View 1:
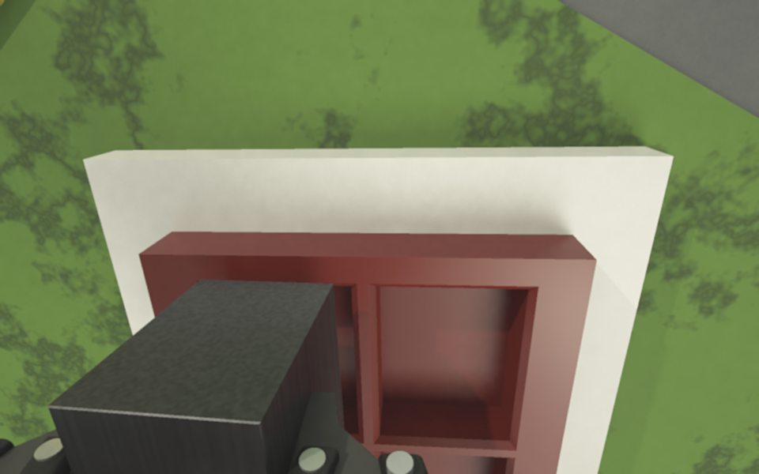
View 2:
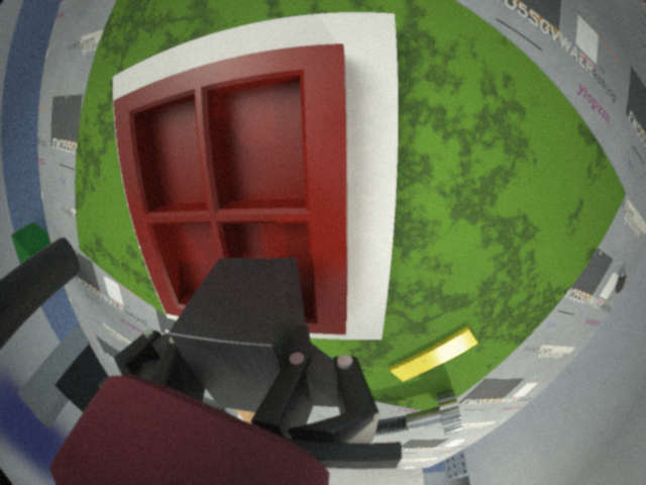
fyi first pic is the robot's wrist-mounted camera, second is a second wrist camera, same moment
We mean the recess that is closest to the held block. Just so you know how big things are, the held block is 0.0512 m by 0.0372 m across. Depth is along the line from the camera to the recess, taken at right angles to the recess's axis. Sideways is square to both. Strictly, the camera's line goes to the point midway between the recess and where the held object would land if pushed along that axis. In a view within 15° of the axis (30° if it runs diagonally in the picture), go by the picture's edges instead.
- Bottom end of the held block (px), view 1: (276, 361)
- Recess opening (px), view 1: (286, 368)
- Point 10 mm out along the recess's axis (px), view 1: (276, 390)
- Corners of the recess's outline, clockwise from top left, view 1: (204, 286), (350, 289), (358, 439), (233, 433)
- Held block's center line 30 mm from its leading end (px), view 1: (228, 444)
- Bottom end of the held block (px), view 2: (266, 301)
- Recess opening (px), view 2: (268, 277)
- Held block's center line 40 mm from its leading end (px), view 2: (244, 366)
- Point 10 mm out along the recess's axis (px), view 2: (262, 288)
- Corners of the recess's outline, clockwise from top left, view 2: (220, 225), (306, 224), (314, 321), (242, 315)
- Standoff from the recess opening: 8 mm
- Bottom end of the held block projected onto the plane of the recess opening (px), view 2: (270, 291)
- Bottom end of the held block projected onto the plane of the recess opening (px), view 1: (284, 343)
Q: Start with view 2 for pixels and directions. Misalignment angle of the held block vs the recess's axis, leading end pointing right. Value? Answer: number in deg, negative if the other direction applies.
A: -4
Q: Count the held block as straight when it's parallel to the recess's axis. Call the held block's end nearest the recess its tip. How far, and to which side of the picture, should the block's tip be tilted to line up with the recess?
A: 4° to the right
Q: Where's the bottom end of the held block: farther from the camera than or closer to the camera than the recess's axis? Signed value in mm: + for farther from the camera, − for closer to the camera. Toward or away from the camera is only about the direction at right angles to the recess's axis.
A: 8
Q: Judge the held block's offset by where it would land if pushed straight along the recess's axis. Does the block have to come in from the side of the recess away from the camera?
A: Yes
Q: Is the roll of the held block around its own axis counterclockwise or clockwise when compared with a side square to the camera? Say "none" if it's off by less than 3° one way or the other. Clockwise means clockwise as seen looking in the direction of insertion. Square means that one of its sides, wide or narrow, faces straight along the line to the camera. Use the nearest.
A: Counterclockwise
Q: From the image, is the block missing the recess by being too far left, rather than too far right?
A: No
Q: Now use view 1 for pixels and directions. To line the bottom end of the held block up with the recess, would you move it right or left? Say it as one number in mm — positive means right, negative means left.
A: 4
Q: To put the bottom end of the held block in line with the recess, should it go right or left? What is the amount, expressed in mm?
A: Right, 4 mm
